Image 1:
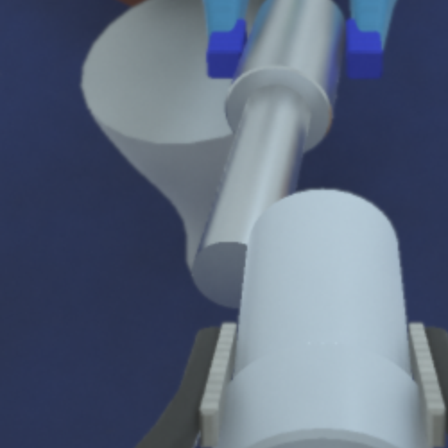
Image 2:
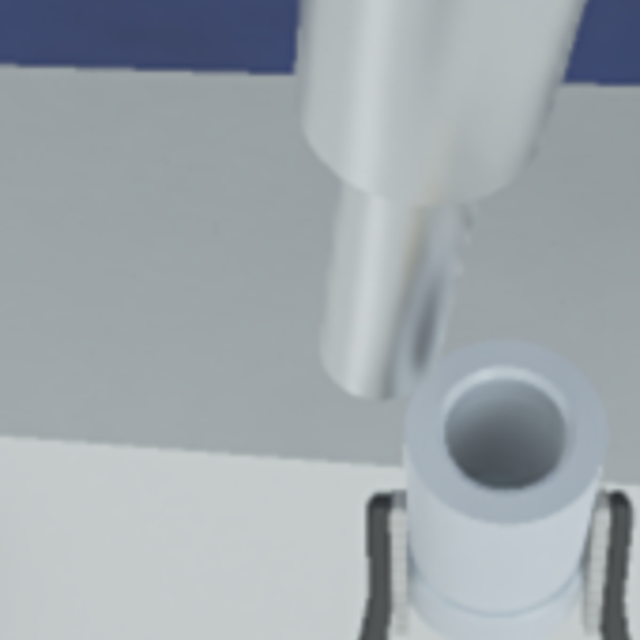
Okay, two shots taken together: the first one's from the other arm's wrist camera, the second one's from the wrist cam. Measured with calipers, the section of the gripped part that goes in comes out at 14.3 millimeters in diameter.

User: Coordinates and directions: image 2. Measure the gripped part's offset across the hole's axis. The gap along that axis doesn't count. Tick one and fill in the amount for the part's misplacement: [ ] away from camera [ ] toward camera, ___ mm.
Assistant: Away from camera, 8 mm

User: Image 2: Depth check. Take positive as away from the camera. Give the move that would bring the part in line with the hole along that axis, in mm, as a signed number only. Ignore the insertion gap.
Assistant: -8

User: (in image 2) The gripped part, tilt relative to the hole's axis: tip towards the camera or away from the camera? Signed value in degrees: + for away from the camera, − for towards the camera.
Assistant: 0

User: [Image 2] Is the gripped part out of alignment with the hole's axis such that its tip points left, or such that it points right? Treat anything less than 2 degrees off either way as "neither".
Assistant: left

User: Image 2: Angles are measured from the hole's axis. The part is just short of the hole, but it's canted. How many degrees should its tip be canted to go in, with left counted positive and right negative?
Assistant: -6°

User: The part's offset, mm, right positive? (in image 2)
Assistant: -15 mm

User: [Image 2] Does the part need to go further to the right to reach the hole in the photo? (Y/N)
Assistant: Y
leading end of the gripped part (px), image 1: (233, 275)
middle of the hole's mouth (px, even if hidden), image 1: (322, 251)
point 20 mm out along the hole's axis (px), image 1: (322, 173)
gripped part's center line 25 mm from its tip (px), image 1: (259, 181)
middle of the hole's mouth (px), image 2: (505, 429)
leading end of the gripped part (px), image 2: (379, 345)
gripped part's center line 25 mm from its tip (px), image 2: (399, 235)
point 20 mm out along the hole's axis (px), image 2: (514, 350)
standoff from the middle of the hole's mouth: 4 mm
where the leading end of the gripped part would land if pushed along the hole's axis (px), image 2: (380, 362)
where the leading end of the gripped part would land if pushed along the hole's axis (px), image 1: (231, 294)

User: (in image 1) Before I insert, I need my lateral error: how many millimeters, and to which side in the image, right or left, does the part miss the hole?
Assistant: 14 mm, left

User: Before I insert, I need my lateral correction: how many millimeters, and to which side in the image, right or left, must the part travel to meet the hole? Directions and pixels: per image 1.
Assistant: 14 mm, right
